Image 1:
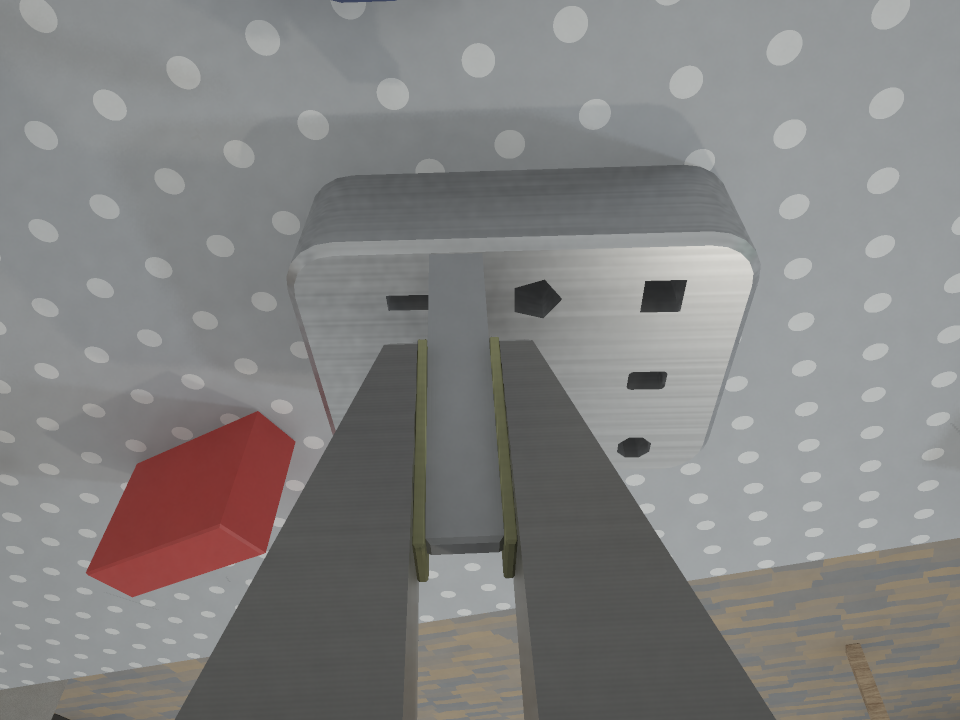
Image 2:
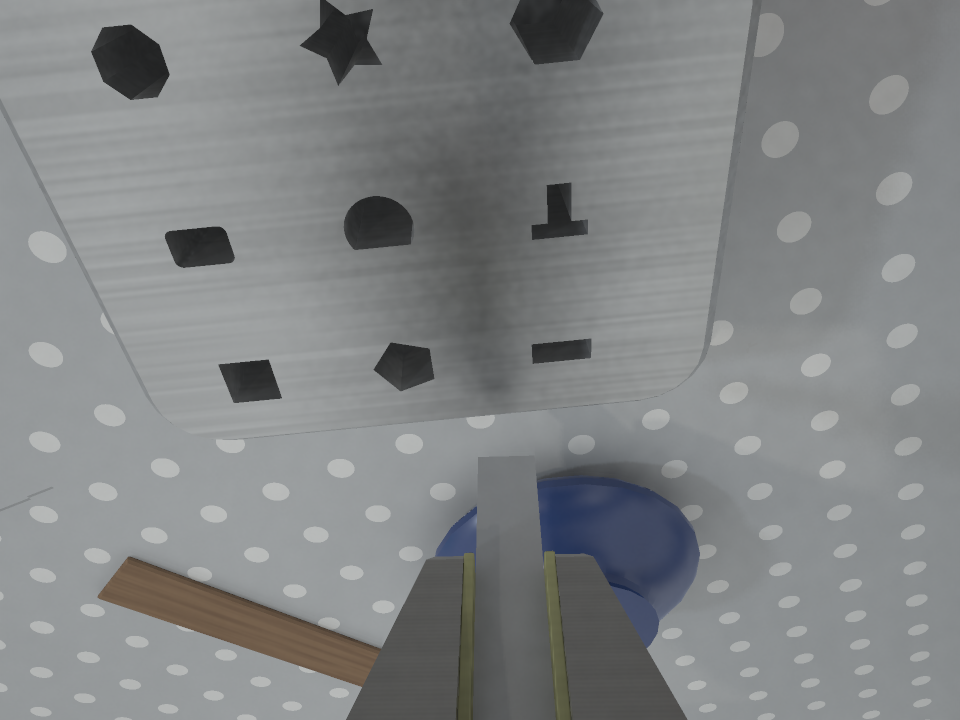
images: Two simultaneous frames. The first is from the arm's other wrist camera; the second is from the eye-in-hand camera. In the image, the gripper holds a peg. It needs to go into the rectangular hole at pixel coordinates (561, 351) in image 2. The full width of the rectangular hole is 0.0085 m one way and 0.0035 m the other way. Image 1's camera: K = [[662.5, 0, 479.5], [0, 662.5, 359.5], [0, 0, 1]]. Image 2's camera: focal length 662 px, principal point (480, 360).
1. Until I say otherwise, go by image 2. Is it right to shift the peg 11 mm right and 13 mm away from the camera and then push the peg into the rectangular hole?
No. That move goes the wrong way. Swing the peg's tail end 3° right and 2° away from the camera, pivoting on its tip. Roll it 2° counterclockwise, as seen from its tail end. Move the peg 11 mm right and 13 mm towards the camera. Then slide it straight in.
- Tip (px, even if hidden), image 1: (455, 259)
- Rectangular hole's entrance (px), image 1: (410, 302)
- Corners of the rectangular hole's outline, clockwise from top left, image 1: (385, 295), (433, 294), (435, 309), (388, 310)
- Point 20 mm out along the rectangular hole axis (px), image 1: (399, 383)
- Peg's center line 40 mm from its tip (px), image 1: (462, 473)
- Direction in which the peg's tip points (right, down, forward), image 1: [-0.05, -0.72, 0.69]
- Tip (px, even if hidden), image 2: (506, 461)
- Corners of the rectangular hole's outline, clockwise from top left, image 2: (531, 344), (591, 338), (591, 358), (532, 363)
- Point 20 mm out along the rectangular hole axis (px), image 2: (586, 449)
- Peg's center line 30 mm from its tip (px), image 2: (512, 650)
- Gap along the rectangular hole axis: 7 mm
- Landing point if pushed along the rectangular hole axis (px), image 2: (502, 429)
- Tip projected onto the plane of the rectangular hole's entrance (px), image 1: (457, 234)

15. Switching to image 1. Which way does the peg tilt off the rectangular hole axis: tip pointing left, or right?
Left

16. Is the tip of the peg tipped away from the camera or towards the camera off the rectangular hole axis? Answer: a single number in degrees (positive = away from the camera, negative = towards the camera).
-1
